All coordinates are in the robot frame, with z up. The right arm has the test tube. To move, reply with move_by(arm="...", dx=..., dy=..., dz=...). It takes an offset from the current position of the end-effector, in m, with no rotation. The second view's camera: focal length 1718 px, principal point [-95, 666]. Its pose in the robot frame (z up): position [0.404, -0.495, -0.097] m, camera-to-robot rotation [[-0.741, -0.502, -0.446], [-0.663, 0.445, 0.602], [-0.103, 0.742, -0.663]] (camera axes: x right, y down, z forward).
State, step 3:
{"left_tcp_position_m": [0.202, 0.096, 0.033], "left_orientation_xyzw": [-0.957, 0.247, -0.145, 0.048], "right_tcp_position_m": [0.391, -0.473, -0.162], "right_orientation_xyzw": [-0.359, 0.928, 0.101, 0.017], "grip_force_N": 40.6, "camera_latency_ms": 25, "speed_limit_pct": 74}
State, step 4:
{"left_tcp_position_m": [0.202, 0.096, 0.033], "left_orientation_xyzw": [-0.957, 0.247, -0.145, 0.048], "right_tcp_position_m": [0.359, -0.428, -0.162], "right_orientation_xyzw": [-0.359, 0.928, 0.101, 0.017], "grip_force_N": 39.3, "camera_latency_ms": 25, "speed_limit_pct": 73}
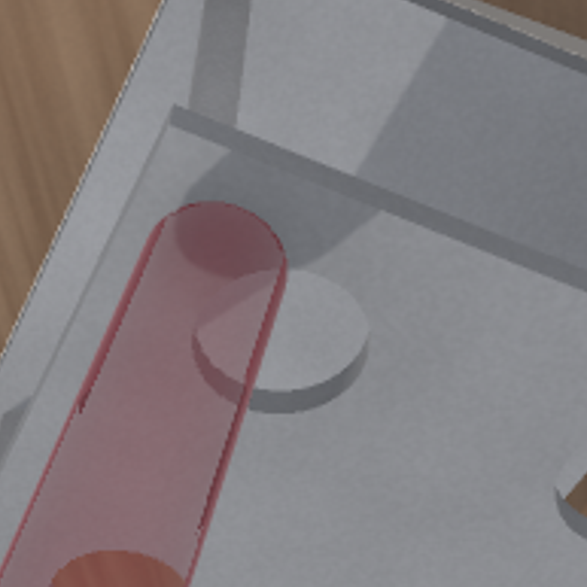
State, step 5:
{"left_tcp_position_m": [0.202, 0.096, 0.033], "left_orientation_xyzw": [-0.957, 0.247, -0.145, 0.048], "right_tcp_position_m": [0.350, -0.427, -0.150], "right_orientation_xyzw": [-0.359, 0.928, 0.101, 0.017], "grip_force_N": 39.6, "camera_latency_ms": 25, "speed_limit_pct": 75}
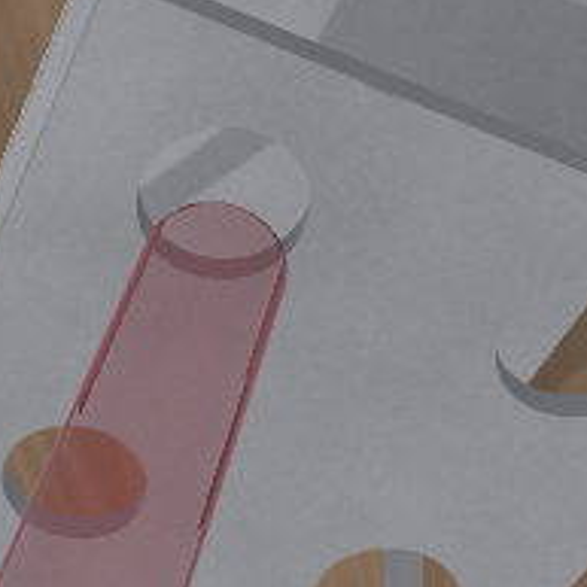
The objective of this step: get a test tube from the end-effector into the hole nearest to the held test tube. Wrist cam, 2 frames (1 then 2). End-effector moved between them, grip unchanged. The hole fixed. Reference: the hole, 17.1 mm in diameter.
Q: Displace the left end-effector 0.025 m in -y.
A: move_by(arm="left", dx=0.000, dy=-0.025, dz=0.000)

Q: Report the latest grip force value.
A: 39.6 N
